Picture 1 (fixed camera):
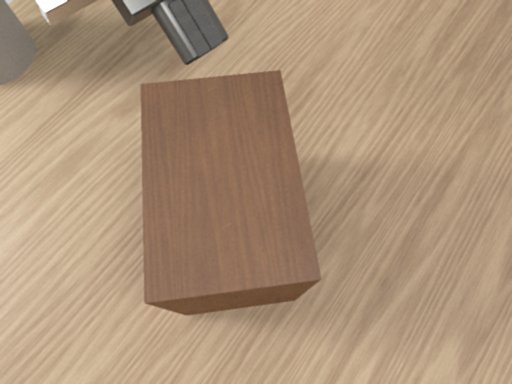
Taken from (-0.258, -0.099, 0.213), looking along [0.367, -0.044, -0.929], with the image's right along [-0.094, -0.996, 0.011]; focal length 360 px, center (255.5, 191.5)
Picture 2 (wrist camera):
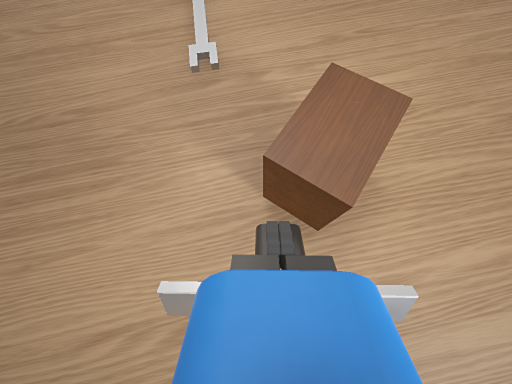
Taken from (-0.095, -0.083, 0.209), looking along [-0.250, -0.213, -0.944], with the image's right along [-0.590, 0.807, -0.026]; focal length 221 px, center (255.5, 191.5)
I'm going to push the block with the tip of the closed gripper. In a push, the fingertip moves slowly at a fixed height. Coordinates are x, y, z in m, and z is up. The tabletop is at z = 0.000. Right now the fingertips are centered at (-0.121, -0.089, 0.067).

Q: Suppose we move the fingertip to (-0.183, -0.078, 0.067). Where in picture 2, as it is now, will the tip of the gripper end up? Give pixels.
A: (341, 166)

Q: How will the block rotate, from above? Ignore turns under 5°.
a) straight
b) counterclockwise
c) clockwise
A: b

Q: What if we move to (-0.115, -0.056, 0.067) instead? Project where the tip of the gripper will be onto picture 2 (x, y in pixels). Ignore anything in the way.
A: (317, 268)

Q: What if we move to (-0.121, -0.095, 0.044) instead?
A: (269, 229)
